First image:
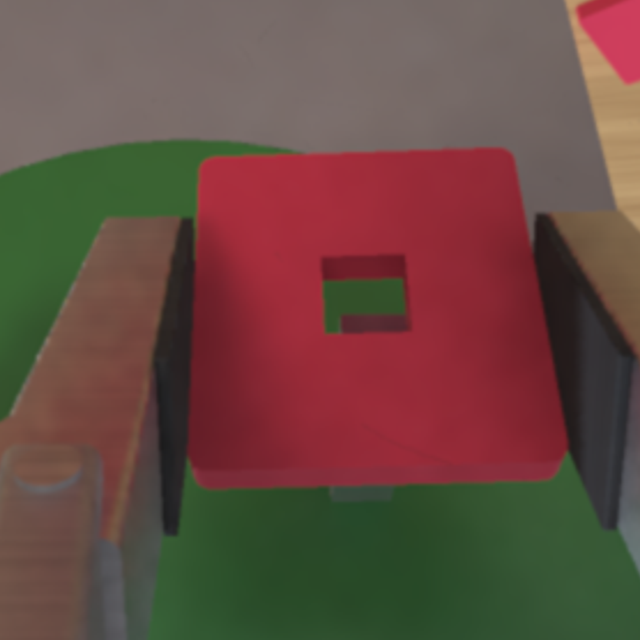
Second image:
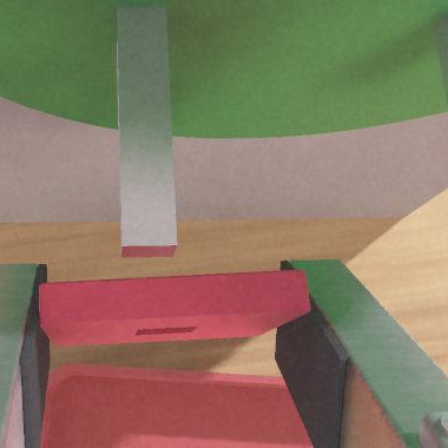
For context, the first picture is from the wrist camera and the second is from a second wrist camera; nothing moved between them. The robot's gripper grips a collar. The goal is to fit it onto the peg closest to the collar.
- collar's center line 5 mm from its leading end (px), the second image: (165, 326)
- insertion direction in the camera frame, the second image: [-0.01, -0.95, 0.32]
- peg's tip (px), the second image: (148, 251)
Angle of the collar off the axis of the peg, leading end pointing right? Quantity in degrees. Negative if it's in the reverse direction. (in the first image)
2
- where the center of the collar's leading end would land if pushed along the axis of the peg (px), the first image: (360, 343)
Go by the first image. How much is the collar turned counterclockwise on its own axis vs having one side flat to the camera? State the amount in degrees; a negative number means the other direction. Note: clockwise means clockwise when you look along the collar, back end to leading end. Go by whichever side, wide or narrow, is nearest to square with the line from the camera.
6
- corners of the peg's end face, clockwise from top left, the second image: (122, 246), (177, 245), (172, 257), (121, 257)
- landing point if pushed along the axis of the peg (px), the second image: (161, 252)
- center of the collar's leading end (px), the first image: (364, 316)
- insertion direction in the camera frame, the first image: [0.01, 0.62, 0.78]
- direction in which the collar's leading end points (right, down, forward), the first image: [0.05, 0.63, 0.78]
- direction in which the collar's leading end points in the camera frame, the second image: [-0.05, -0.95, 0.31]
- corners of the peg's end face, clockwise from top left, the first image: (340, 314), (413, 313), (420, 383), (344, 385)
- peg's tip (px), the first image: (379, 348)
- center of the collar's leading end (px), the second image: (162, 295)
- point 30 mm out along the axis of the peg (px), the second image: (154, 443)
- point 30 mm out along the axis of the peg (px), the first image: (401, 218)
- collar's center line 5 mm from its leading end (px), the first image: (365, 296)
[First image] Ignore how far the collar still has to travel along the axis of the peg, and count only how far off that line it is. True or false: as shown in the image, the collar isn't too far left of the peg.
False
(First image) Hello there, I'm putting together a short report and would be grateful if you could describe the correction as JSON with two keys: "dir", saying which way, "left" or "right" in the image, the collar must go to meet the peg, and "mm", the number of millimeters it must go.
{"dir": "right", "mm": 2}
